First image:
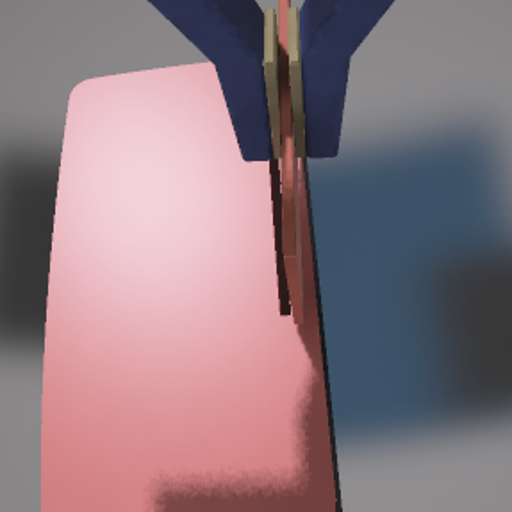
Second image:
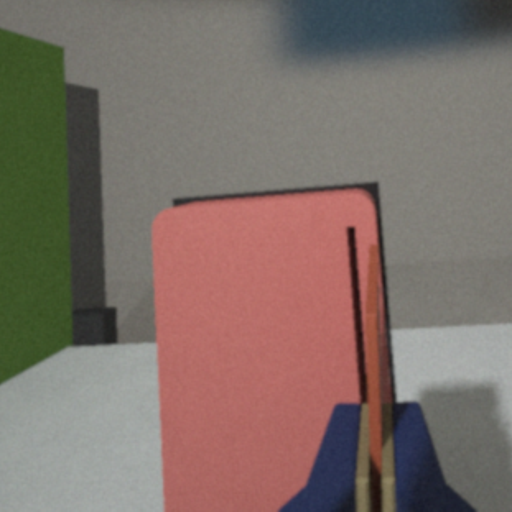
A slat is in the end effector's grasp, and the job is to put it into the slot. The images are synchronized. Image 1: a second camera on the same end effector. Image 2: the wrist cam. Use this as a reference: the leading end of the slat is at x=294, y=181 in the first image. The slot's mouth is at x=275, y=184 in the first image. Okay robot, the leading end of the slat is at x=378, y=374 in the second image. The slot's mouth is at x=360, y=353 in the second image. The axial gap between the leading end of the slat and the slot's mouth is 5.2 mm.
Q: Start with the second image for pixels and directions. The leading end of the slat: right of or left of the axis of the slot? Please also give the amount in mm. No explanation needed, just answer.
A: 5 mm right

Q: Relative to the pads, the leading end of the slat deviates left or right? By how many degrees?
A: 0°

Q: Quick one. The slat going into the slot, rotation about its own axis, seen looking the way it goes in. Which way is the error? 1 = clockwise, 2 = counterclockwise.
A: 1

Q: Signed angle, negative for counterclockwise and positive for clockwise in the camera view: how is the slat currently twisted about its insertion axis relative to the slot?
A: 3°

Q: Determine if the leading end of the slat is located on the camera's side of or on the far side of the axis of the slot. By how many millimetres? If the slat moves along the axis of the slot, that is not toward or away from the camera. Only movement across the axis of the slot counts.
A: 3 mm to the far side

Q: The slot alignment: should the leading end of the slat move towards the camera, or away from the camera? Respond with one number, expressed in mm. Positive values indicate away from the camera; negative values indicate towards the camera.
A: -3

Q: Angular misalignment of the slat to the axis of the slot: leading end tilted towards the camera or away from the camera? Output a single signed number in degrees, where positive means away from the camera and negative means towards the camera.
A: -7

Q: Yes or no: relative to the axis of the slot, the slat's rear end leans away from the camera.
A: yes
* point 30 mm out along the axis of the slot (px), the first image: x=265, y=101
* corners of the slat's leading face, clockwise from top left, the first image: x=286, y=66, x=294, y=66, x=303, y=320, x=294, y=321
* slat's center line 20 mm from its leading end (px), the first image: x=290, y=136
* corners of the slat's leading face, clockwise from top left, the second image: x=369, y=247, x=377, y=247, x=386, y=498, x=378, y=498
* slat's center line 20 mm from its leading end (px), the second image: x=377, y=428
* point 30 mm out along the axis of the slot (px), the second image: x=354, y=414
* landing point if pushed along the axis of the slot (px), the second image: x=378, y=365
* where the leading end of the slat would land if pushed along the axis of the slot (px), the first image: x=295, y=194
